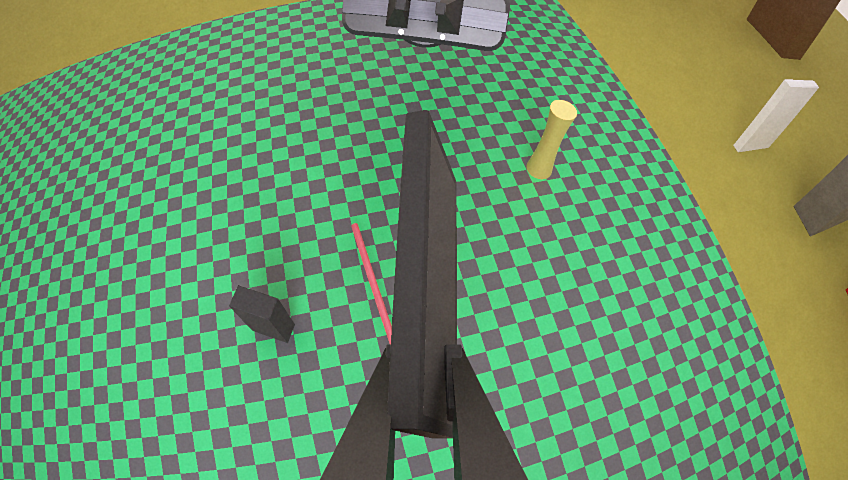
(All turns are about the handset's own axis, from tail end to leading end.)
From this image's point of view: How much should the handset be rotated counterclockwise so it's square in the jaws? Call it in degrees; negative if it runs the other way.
-15.9
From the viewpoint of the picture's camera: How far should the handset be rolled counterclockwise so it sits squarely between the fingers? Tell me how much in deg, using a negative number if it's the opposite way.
-15.9
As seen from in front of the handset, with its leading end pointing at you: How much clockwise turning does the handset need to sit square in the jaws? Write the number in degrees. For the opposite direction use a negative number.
-15.9
